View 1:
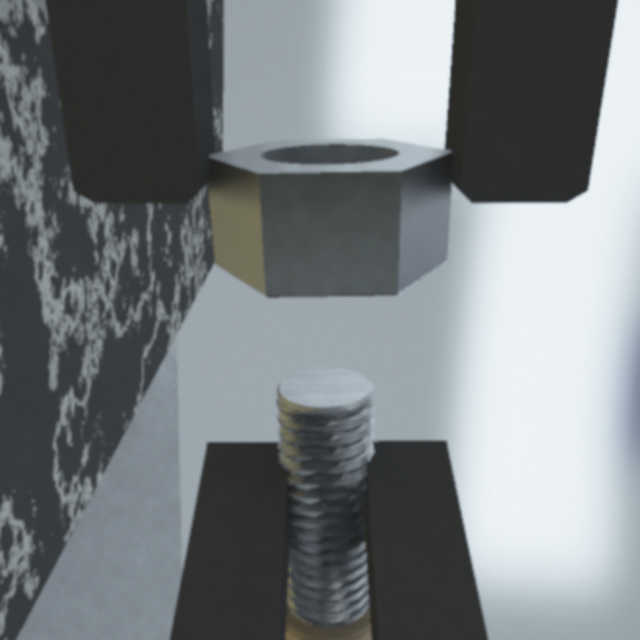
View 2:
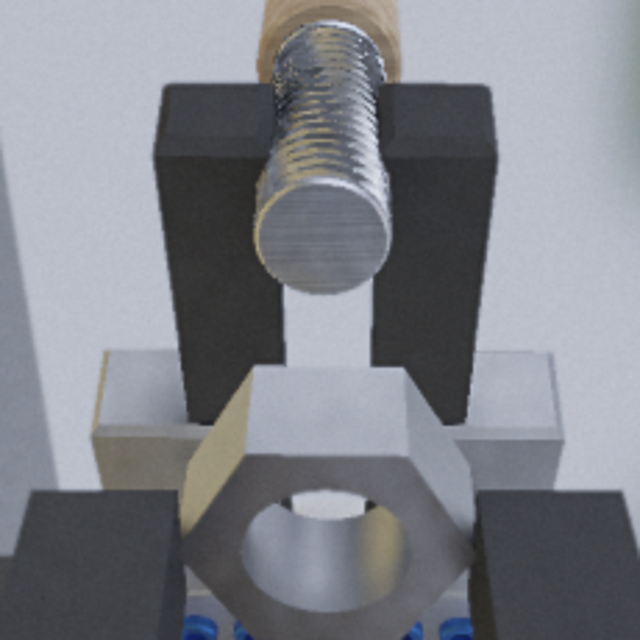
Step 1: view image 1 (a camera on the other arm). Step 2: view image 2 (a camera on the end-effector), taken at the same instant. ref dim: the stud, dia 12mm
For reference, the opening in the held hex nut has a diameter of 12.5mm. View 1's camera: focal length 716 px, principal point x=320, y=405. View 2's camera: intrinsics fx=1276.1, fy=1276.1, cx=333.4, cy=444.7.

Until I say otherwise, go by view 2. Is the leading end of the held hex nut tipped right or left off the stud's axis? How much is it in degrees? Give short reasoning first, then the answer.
Leading end at x=328, y=462
10 mm back along its center line: x=326, y=552
If it were straight, that would be at x=326, y=552
The difference has a component of 0.0 px left
At about 13.69 px/mm, that's 0.0 / 13.69 = 0.0 mm
Its tail end leans asin(0.0 / 10) = 0° that way
=> 0°
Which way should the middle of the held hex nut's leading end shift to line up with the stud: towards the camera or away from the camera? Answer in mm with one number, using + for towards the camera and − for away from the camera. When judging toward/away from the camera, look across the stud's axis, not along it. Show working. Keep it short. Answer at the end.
View 2: leading end at x=328, y=462, stud at x=322, y=240
View 1: leading end at x=330, y=265, stud at x=324, y=386
Let g be the gap along the axis, d the offset away from view 2's camera, and s the offset to the right in view 2
s ≈ 1.1 mm
In view 2 it looks 17.2 mm out along the axis: 0.52 g + 0.85 d - 0.01 s = 17.2
In view 1 it looks 11.6 mm out along the axis: 0.9 g - 0.44 d - 0.02 s = 11.6
Solving: g = 17.6 mm, d = 9.5 mm
=> 9.5
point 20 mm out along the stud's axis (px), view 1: x=321, y=216
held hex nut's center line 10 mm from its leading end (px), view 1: x=329, y=155
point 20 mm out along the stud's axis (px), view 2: x=316, y=385
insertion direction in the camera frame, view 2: [0.01, -0.65, 0.76]
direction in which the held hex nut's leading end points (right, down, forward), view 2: [0.01, -0.65, 0.76]
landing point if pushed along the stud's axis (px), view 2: x=332, y=333
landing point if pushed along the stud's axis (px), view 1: x=332, y=424
